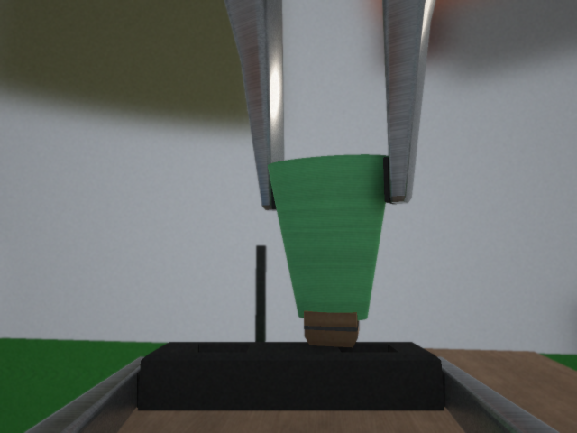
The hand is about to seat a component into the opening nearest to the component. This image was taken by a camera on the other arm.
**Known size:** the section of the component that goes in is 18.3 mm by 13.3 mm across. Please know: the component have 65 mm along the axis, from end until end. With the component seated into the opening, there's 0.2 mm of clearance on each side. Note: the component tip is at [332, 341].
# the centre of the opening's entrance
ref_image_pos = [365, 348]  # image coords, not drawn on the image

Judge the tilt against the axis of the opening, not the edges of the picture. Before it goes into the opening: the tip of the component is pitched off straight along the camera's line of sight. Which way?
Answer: Away from the lens
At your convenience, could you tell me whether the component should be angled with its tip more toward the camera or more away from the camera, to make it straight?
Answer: Toward
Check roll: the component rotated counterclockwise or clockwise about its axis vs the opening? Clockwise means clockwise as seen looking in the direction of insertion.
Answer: clockwise
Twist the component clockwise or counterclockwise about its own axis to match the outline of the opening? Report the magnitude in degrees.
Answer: 14° counterclockwise
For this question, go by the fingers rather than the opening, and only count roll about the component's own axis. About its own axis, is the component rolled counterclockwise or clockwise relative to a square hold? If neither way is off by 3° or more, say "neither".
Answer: counterclockwise
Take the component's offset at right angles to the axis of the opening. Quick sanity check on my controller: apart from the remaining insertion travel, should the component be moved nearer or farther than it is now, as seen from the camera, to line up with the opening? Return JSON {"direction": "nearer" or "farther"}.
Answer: {"direction": "nearer"}
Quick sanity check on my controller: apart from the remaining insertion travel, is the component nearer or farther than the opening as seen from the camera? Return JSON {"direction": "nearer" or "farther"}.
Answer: {"direction": "farther"}
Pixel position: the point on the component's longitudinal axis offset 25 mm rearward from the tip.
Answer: [331, 271]
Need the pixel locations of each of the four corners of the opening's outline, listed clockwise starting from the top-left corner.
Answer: [335, 344], [387, 344], [399, 352], [341, 352]
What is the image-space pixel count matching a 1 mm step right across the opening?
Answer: 3.0
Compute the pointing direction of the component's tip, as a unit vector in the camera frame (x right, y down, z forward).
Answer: [0.02, 1.00, -0.05]
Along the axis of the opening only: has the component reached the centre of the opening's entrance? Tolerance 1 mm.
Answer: yes
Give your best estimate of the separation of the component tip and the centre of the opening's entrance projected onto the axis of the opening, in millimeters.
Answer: 1
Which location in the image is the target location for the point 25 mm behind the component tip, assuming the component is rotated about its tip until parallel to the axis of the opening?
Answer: [331, 271]
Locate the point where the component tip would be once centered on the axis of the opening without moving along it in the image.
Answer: [365, 345]
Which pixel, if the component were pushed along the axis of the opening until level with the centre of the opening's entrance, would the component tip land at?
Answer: [333, 344]
